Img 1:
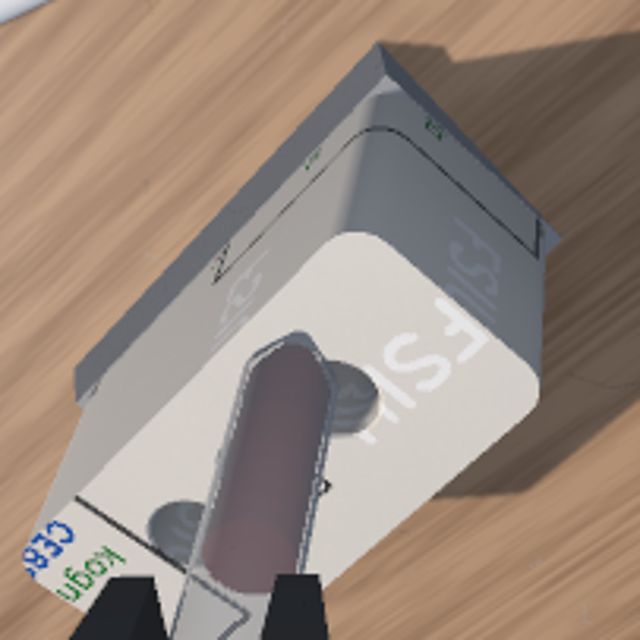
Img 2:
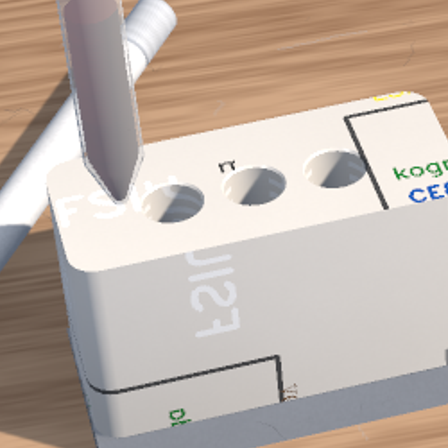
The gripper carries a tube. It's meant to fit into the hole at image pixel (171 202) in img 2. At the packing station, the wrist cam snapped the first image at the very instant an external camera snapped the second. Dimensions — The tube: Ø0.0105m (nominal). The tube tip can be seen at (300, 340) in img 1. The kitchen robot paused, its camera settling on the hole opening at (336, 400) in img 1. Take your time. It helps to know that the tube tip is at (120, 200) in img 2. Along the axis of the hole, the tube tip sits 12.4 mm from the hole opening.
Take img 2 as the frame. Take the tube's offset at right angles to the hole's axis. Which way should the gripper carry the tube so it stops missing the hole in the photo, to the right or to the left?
It should carry it to the right.
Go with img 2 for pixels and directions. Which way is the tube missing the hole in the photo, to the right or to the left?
It's missing it to the left.
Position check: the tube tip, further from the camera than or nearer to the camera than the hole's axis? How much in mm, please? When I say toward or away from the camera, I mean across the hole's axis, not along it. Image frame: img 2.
nearer, 13.0 mm
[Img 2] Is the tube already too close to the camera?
Yes
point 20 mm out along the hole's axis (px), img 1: (316, 493)
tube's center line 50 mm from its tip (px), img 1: (234, 623)
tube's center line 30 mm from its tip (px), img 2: (98, 59)
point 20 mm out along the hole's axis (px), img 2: (160, 113)
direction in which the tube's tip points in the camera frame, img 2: [0.09, 0.80, 0.60]
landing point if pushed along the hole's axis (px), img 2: (128, 254)
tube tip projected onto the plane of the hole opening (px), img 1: (314, 287)
